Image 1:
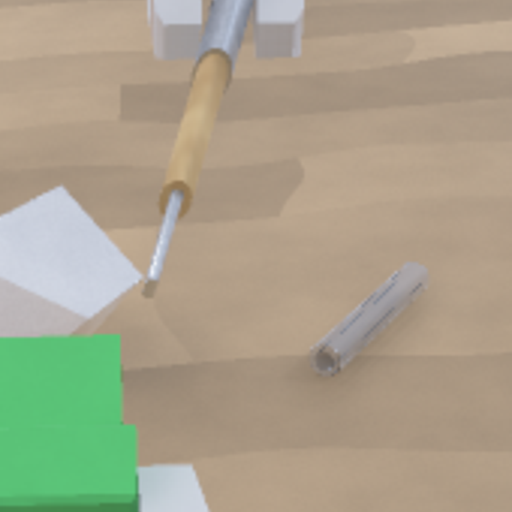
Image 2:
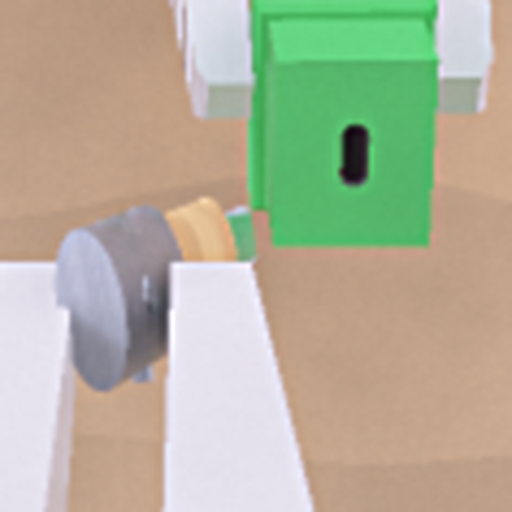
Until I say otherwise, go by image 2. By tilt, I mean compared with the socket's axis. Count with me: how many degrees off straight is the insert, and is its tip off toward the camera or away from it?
18 degrees, away from the camera.
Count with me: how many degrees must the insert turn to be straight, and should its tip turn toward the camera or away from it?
18 degrees, toward the camera.
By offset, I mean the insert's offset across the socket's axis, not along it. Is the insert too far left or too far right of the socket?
left
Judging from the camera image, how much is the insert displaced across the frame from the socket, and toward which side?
11 mm toward the left
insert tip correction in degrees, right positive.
-12
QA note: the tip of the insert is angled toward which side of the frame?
Right
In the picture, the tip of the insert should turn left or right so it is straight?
left
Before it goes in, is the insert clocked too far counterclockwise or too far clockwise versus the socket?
counterclockwise
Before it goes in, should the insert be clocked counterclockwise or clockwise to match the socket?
clockwise
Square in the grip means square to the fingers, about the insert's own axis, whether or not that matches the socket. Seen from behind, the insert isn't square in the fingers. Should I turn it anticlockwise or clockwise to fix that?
clockwise
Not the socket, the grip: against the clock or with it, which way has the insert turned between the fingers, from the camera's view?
against
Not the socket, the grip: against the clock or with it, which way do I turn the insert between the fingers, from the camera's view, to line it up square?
with
